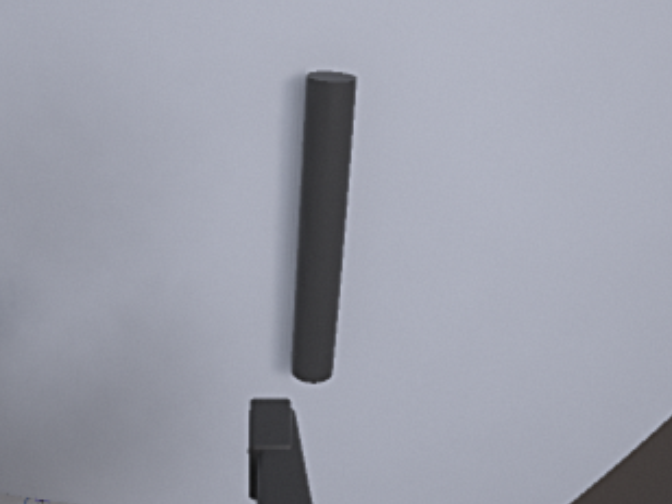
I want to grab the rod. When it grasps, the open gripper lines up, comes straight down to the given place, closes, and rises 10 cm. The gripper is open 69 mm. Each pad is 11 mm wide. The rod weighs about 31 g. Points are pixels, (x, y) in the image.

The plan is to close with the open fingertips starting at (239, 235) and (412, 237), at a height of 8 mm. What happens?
It's held firmly, and lifts cleanly.
